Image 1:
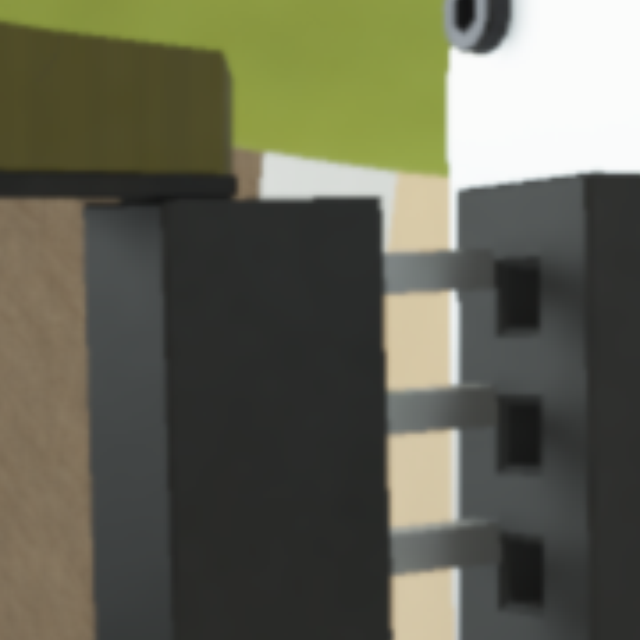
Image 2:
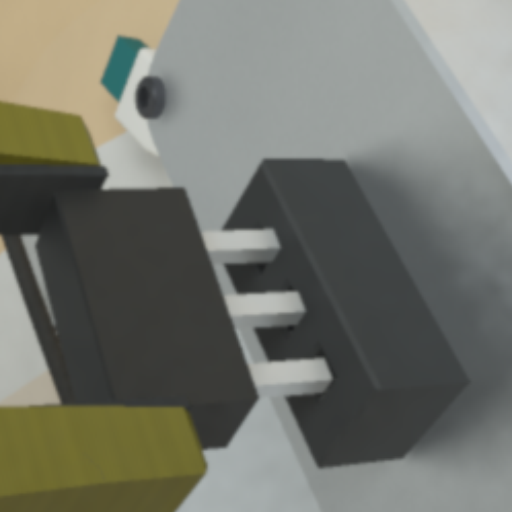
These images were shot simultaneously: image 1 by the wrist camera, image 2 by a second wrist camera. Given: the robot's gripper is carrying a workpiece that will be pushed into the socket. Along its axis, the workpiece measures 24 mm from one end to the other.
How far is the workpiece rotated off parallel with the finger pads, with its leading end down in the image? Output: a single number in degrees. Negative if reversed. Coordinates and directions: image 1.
-2

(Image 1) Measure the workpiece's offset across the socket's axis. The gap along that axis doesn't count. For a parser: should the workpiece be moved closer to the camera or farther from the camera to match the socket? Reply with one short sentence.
It should be moved closer to the camera.

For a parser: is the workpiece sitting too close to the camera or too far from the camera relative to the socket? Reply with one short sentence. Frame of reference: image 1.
It is too far from the camera.

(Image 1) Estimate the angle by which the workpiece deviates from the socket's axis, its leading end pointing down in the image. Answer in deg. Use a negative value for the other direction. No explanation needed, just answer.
-3

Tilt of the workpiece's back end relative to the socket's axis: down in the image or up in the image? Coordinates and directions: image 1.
down

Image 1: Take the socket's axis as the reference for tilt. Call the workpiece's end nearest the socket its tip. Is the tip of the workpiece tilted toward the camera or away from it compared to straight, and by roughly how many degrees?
Away from the camera, 5°

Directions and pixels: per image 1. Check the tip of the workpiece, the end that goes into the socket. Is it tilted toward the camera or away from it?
Away from it

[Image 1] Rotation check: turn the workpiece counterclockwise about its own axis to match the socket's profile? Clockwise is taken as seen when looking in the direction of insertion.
yes

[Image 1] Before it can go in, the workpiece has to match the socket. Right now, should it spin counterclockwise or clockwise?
counterclockwise

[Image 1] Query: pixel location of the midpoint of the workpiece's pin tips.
(484, 404)

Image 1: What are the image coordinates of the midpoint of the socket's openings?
(518, 435)

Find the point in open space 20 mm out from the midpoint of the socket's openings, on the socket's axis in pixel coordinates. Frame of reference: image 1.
(211, 439)

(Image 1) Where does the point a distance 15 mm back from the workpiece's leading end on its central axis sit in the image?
(271, 422)

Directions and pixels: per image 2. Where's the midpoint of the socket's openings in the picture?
(286, 309)

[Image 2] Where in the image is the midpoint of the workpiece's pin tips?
(297, 308)

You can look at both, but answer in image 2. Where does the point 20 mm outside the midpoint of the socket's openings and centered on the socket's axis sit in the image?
(114, 318)

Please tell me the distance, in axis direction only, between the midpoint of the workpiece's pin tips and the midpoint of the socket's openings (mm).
0.8

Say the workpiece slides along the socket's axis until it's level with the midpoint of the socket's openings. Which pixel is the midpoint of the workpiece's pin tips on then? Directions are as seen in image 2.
(303, 308)

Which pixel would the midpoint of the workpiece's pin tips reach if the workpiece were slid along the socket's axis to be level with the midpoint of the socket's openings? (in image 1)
(494, 404)

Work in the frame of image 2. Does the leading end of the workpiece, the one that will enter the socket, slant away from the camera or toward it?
toward

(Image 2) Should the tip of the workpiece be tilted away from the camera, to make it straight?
Yes
